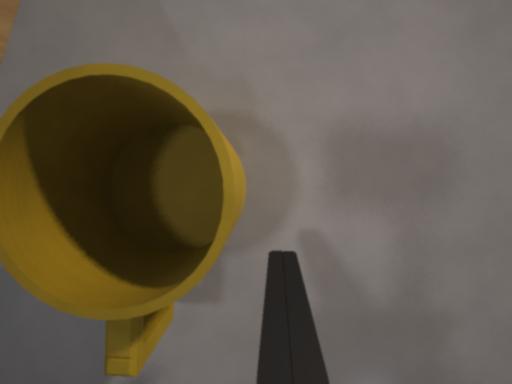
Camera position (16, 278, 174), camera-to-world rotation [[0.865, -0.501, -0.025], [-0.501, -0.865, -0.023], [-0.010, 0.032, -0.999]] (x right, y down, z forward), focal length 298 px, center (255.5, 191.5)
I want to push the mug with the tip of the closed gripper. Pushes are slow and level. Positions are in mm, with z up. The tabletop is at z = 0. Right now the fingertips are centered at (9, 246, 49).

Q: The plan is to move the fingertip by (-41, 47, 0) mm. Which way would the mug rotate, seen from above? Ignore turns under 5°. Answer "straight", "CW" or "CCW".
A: straight
